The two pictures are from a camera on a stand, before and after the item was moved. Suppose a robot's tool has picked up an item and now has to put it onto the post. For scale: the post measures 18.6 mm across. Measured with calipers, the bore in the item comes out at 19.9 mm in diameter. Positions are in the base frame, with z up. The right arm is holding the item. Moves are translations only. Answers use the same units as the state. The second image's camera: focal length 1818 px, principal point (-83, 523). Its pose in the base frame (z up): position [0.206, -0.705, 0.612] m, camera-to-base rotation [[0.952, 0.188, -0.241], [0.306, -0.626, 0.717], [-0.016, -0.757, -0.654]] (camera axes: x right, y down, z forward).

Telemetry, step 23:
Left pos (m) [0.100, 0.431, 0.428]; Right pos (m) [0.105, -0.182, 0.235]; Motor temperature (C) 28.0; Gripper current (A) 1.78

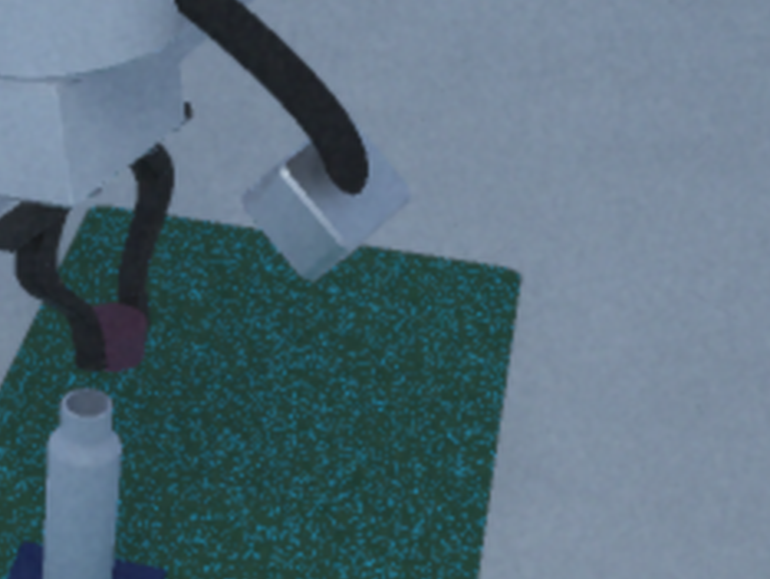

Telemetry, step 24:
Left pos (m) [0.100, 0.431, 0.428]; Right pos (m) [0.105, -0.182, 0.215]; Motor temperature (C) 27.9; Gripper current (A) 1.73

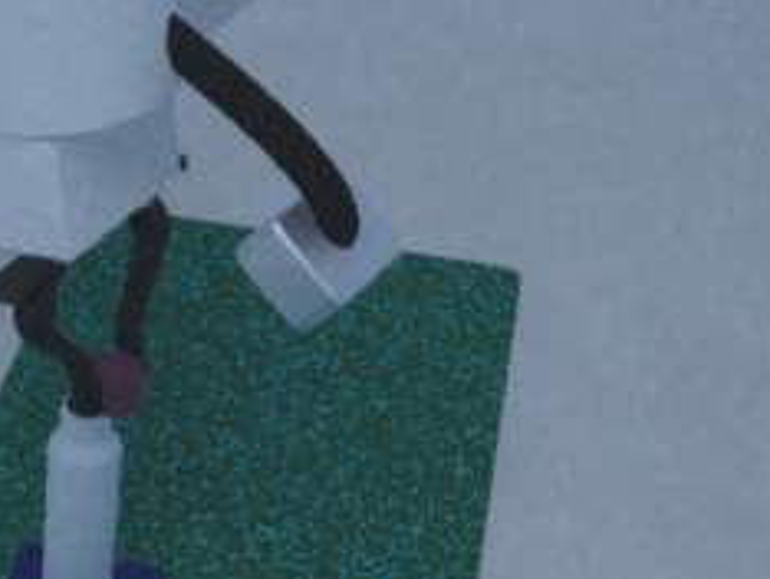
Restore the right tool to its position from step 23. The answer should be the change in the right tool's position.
[0.000, 0.000, 0.020]
